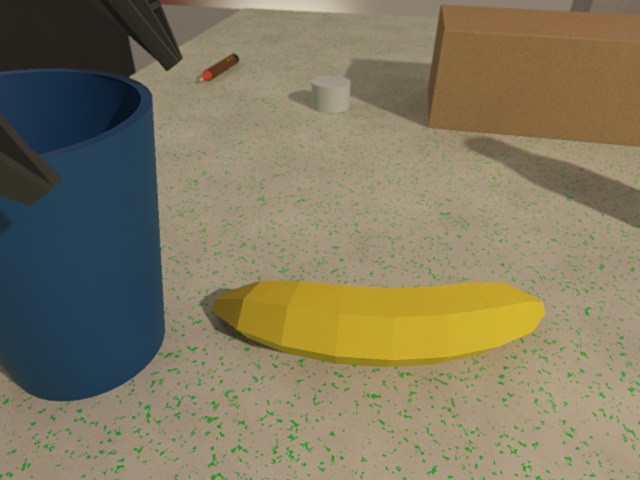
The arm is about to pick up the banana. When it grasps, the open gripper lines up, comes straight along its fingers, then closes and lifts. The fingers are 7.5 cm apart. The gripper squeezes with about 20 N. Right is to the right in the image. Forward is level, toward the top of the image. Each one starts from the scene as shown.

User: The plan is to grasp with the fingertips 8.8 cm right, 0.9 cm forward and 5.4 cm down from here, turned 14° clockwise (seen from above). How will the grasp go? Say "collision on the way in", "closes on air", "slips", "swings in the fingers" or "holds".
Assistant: closes on air

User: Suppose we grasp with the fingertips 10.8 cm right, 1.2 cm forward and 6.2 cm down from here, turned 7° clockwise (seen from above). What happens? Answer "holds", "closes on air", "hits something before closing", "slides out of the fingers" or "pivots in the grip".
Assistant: closes on air

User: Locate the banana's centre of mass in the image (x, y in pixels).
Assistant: (385, 320)
